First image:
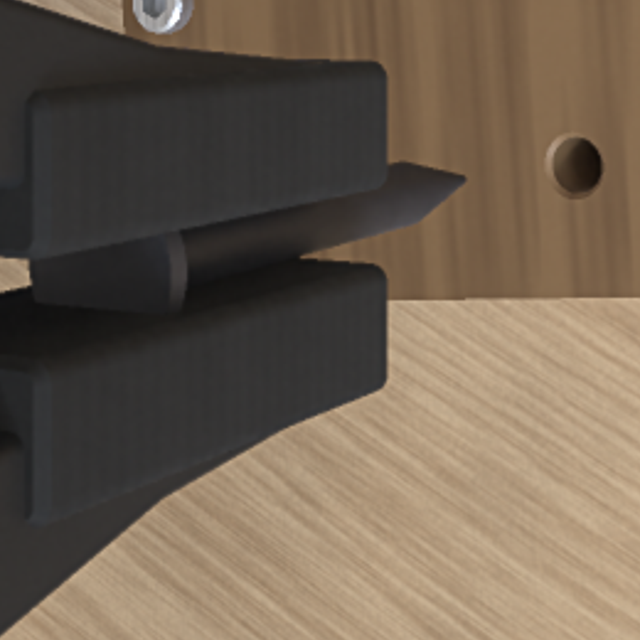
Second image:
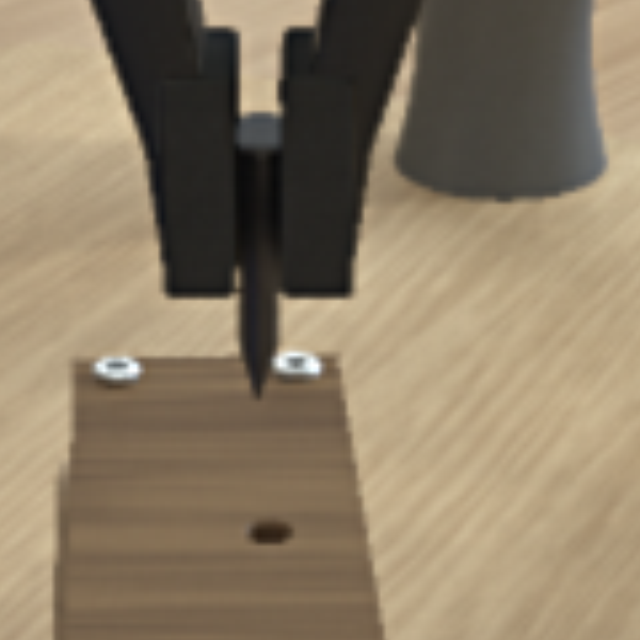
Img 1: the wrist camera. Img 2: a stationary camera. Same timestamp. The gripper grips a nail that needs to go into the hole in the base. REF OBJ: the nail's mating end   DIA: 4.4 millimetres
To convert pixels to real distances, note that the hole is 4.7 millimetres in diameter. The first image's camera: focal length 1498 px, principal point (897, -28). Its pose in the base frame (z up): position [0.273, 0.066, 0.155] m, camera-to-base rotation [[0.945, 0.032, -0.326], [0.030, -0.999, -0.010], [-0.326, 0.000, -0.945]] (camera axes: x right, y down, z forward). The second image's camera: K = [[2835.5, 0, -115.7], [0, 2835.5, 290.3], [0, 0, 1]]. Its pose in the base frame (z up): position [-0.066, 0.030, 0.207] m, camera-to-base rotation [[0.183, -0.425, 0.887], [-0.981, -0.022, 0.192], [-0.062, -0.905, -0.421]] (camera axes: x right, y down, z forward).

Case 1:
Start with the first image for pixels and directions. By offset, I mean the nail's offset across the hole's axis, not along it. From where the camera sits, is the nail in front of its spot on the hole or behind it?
in front
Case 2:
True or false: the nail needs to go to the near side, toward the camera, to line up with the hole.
False
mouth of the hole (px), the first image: (574, 165)
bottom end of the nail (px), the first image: (462, 179)
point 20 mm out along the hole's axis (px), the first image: (421, 201)
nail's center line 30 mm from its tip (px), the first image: (119, 263)
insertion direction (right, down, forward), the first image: [0.33, 0.00, 0.95]
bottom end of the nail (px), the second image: (257, 397)
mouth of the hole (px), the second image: (268, 532)
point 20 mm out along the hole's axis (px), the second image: (267, 370)
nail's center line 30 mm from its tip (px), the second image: (260, 141)
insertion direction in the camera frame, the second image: [0.06, 0.91, 0.42]
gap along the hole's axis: 16.3 mm
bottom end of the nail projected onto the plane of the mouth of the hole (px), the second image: (258, 528)
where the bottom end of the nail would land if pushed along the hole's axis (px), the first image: (582, 153)
